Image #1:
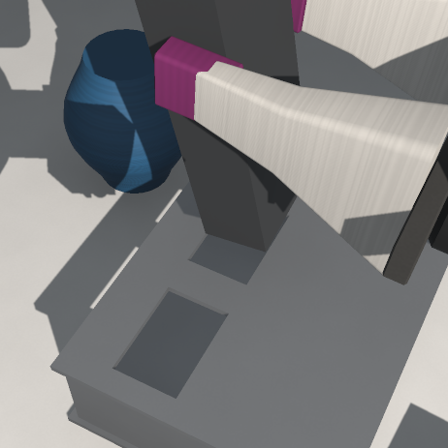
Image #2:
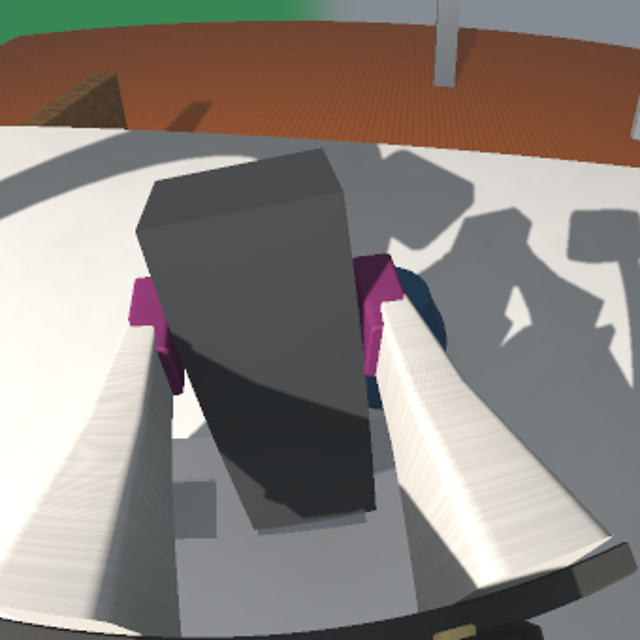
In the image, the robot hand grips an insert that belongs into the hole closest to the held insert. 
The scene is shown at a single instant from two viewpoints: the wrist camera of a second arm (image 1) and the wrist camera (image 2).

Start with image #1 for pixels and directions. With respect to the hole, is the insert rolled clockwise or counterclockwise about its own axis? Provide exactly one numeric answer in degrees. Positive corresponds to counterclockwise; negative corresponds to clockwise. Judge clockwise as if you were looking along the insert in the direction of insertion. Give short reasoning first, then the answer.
Across its tip, its midline runs from (229, 195) to (288, 212)
Matched to the hole, that would run from (229, 195) to (288, 212)
So it's rolled about 0°
Answer: 0
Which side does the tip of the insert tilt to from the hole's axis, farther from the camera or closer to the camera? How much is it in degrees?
farther, 2°
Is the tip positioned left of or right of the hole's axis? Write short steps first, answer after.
Tip at (258, 203), hole at (239, 237)
Gap along the axis ≈ 22.8 mm
Pushed straight in, it lands at (254, 243)
Its miss has a component of 15.7 px right
Scale that way ≈ 2.61 px/mm
Offset = 15.7 / 2.61 = 6.0 mm
Answer: right
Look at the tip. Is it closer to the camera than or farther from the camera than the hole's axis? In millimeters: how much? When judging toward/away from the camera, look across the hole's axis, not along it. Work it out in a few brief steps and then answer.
Image #1: tip at (258, 203), hole at (239, 237)
Image #2: tip at (311, 491), hole at (308, 499)
Let g be the gap along the axis, d the offset away from image #1's camera, and s the offset to the right in image #1
s ≈ 6.0 mm
In image #1 it looks 12.3 mm out along the axis: 0.63 g + 0.77 d - 0.01 s = 12.3
In image #2 it looks 0.7 mm across the axis (right is positive): 0.87 d + 0.49 s = 0.7
Solving: g = 22.8 mm, d = -2.6 mm
Answer: closer, 2.6 mm
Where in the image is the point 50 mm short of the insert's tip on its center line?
(237, 98)
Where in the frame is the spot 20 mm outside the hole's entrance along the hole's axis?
(241, 202)
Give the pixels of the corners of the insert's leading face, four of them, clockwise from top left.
(251, 159), (309, 174), (265, 252), (205, 233)
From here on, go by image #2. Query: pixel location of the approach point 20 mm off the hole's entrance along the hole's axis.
(308, 477)
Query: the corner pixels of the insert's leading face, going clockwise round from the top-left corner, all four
(252, 470), (362, 451), (376, 510), (254, 530)
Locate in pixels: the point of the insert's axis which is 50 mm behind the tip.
(285, 388)
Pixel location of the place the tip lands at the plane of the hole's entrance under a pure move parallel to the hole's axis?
(311, 515)
